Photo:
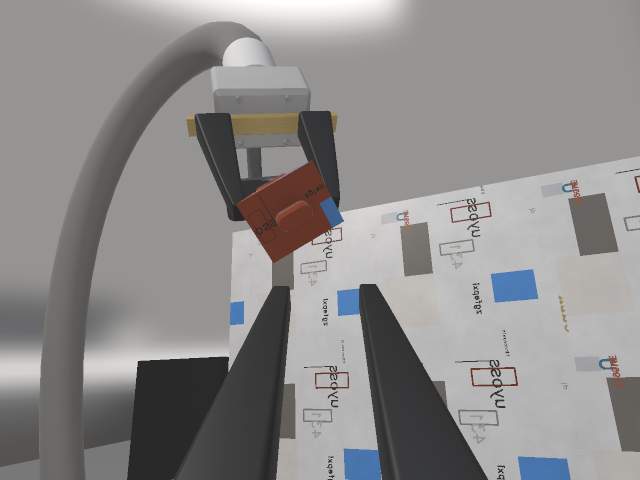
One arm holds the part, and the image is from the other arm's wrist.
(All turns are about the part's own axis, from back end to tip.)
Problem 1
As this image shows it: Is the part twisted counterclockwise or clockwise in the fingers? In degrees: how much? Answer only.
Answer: Counterclockwise, 27°
